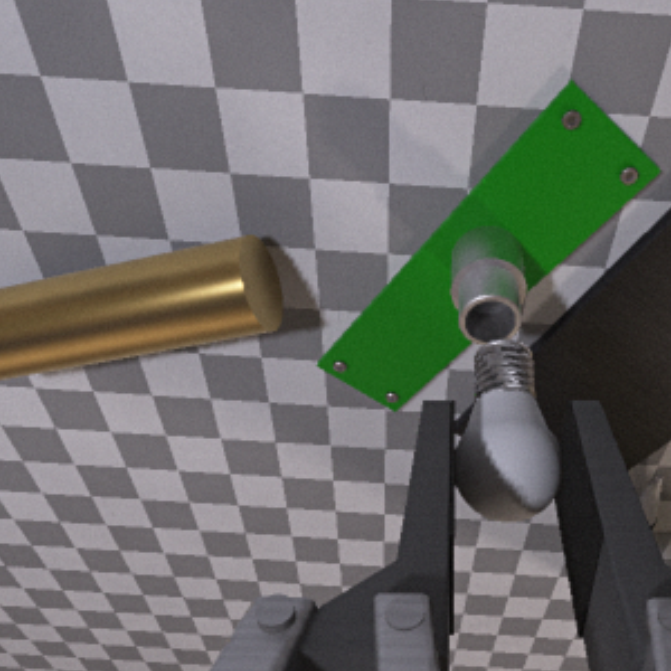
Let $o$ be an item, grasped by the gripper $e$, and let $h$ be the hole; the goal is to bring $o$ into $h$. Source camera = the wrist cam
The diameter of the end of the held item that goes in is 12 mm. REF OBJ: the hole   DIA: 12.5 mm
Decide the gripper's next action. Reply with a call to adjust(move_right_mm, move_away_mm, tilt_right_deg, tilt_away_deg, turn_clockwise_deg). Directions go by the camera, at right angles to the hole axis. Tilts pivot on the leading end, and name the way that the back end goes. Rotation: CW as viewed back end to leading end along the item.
adjust(-2.3, 12.0, 1, -15, 0)

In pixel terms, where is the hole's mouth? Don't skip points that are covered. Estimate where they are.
(490, 322)

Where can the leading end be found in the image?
(503, 355)

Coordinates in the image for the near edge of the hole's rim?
(488, 300)

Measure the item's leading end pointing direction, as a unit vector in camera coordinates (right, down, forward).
[0.03, -0.88, 0.47]

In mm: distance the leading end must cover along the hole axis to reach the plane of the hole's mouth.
27.4 mm

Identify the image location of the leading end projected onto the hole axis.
(494, 399)

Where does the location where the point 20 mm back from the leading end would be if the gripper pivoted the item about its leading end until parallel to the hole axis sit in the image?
(508, 426)

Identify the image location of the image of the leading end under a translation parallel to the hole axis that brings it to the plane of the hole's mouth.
(497, 279)

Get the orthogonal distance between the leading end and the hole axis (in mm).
12.2
